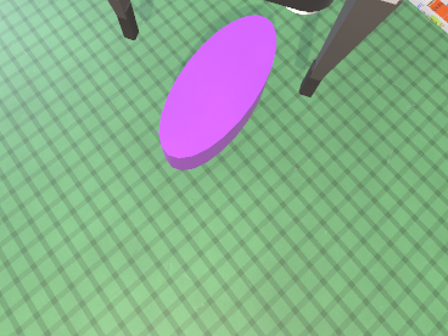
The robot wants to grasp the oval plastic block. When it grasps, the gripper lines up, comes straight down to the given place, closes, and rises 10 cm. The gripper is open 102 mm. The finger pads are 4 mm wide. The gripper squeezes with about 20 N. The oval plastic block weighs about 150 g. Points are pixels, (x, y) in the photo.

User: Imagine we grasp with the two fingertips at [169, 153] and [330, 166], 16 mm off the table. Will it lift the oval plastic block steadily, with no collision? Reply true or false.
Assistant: false
